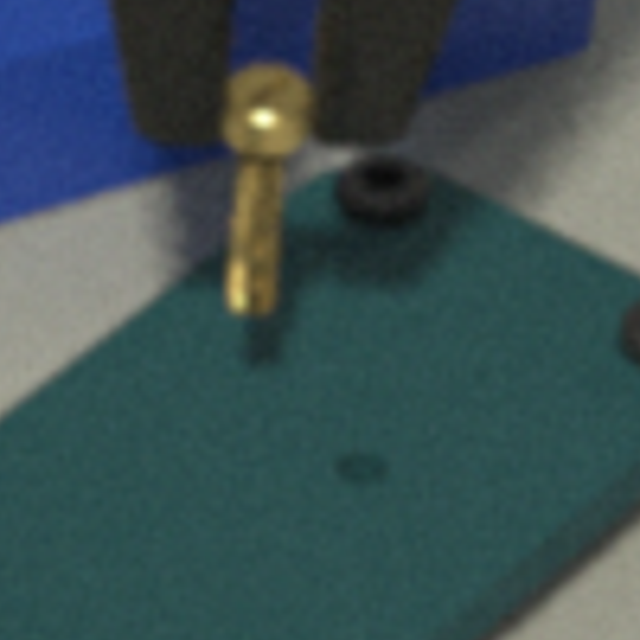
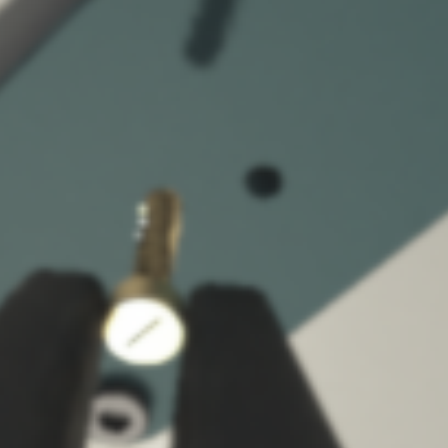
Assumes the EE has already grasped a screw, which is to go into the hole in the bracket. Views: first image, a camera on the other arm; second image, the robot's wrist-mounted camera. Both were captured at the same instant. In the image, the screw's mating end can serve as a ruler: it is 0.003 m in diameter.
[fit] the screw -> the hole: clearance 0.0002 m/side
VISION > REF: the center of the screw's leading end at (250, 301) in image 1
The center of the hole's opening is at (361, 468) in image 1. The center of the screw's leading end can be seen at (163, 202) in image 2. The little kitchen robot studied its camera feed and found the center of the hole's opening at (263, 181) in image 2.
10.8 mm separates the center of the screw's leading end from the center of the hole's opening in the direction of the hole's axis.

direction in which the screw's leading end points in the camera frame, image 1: [0.01, 0.62, 0.79]
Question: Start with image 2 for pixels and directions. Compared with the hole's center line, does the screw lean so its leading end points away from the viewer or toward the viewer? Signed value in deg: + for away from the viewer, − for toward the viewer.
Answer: -2
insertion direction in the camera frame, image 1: [0.00, 0.64, 0.77]
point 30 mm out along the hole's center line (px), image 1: (405, 91)
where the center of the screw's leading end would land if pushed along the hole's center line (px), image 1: (238, 431)
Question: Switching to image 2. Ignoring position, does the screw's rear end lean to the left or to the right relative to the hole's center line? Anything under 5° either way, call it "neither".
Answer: neither
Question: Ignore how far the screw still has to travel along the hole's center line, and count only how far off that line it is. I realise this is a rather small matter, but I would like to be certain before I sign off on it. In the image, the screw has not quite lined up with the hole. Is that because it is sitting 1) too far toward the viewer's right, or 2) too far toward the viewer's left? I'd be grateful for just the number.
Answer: 2
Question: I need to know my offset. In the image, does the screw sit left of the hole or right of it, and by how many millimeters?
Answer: Left of it, 8 mm
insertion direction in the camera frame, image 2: [0.08, -0.64, 0.76]
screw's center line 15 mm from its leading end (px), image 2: (145, 317)
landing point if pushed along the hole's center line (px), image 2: (173, 136)
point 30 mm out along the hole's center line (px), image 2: (254, 400)
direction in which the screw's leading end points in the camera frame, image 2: [0.09, -0.66, 0.74]
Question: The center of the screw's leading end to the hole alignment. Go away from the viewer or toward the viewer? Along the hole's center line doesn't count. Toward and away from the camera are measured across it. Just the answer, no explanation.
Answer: away
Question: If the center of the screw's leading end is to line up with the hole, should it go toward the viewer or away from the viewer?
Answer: away
